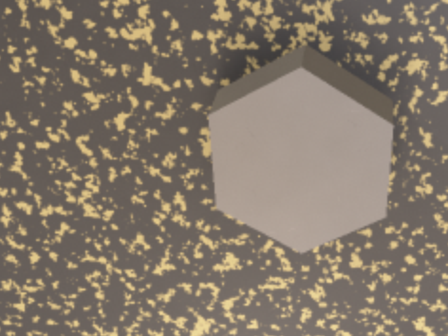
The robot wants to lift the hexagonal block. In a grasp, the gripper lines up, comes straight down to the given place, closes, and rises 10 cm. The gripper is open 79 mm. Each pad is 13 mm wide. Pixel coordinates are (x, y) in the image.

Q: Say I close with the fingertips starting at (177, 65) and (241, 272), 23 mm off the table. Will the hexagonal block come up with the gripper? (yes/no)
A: no
